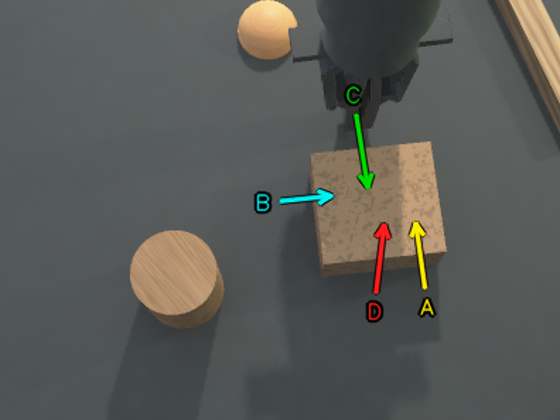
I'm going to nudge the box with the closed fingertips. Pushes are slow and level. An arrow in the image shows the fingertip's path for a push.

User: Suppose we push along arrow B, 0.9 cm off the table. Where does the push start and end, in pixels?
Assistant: From (281, 200) to (330, 195)

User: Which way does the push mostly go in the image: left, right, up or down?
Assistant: right

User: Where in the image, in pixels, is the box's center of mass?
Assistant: (375, 210)

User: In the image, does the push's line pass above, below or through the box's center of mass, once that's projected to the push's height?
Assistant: Above it

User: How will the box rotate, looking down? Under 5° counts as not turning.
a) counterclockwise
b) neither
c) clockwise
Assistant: c
